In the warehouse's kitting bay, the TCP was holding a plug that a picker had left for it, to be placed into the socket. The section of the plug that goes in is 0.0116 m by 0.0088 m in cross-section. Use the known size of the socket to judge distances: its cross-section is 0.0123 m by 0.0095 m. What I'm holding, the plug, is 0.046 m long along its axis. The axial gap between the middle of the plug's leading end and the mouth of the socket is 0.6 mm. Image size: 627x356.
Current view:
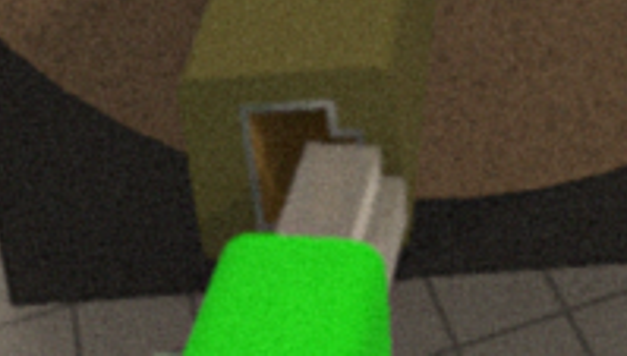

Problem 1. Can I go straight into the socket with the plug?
Not yet. Swing the plug's rear end 5° right and 3° toward the camera, pivoting on its leading end. Twist it 4° counterclockwise, as seen from its rear end. Shift the plug 5.2 mm left and 1.7 mm toward the camera. Then guide it straight in.
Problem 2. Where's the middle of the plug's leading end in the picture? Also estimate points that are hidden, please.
(346, 194)
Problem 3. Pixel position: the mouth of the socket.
(295, 166)
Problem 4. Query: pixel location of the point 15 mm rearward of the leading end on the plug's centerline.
(309, 314)
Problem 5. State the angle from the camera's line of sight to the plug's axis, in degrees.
41°
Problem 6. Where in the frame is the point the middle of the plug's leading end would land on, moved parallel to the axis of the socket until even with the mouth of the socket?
(347, 190)
